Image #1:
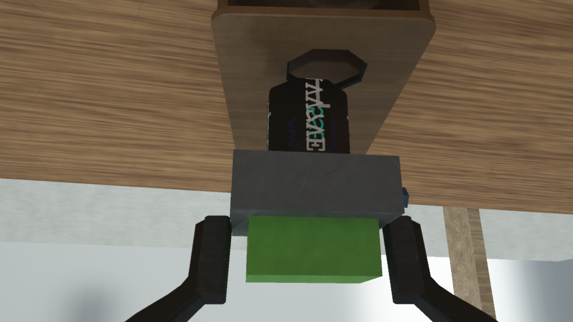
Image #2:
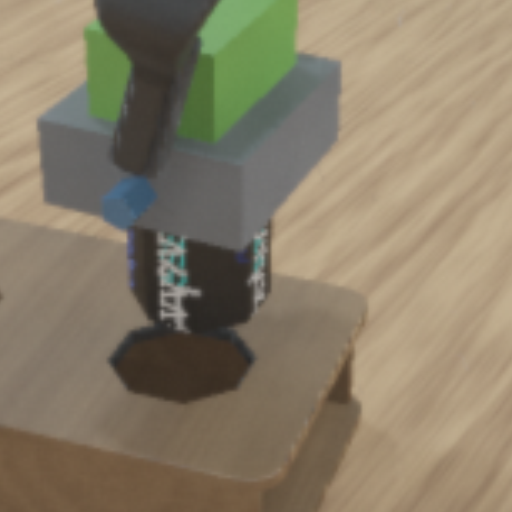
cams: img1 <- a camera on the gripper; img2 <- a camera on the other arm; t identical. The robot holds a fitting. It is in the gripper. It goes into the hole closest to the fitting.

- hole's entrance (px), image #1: [325, 72]
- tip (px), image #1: [306, 97]
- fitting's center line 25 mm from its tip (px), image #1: [307, 167]
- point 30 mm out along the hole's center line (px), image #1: [328, 152]
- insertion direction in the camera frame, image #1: [0.00, -0.93, 0.36]
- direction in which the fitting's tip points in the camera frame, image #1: [0.00, -0.93, 0.36]
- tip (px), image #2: [200, 296]
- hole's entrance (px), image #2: [182, 359]
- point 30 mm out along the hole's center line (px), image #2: [179, 225]
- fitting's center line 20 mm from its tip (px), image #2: [199, 205]
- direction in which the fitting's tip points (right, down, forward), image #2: [-0.06, 0.80, 0.59]
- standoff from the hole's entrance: 11 mm
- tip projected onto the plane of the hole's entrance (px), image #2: [201, 341]
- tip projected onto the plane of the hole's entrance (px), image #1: [305, 70]

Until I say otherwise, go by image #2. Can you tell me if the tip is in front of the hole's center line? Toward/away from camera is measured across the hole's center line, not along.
no

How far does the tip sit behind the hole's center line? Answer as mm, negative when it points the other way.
6

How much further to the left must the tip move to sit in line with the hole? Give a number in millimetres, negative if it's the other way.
4

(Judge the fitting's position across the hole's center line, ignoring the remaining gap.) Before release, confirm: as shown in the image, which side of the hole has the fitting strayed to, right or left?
Right

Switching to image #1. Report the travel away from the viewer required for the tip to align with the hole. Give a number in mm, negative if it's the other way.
2
